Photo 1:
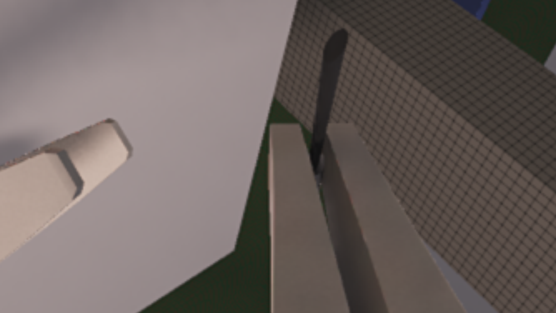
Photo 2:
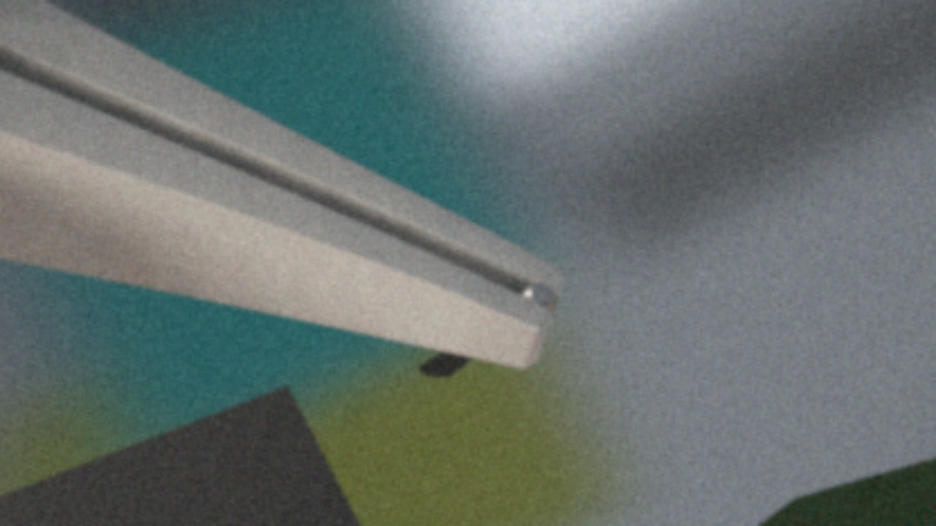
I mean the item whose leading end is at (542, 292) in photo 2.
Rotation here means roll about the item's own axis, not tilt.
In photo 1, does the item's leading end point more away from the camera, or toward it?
Away
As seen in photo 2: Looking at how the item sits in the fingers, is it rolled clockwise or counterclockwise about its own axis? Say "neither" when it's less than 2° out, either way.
Counterclockwise
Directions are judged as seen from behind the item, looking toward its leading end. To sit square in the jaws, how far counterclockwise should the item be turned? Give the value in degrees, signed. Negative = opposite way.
27
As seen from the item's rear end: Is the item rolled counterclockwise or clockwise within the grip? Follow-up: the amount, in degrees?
27° clockwise
